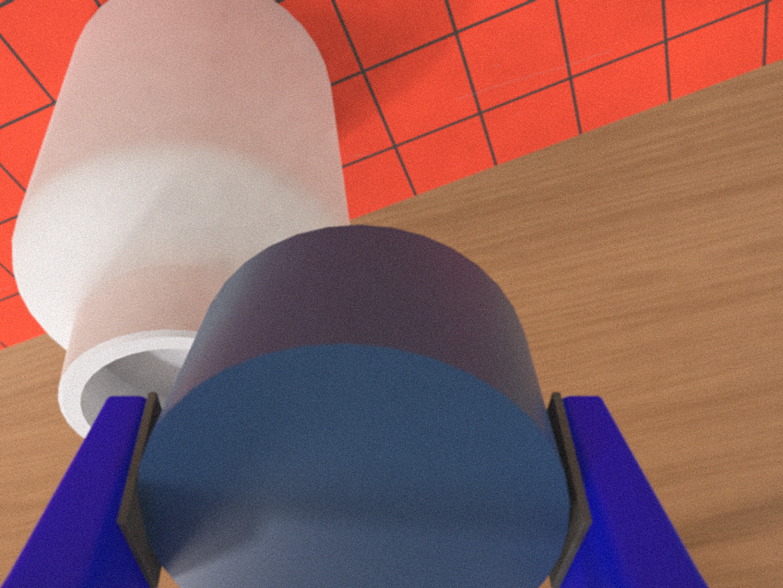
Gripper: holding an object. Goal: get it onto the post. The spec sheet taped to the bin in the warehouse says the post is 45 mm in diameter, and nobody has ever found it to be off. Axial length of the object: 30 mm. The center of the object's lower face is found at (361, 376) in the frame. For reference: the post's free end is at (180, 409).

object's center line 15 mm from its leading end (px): (356, 441)
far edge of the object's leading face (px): (344, 495)
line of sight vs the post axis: 54.6°
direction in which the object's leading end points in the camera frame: [0.05, -0.52, 0.85]
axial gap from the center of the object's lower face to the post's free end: 17.6 mm
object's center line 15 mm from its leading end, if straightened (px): (372, 462)

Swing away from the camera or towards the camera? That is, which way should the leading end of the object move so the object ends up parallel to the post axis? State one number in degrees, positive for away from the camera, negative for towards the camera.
-16.2

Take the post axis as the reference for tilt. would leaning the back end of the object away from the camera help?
yes

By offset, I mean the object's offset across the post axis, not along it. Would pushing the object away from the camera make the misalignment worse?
No

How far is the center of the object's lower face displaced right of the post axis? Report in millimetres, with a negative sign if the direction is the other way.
30.8

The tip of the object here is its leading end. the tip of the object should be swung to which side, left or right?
left

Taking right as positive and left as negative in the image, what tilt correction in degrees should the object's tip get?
-9.7°
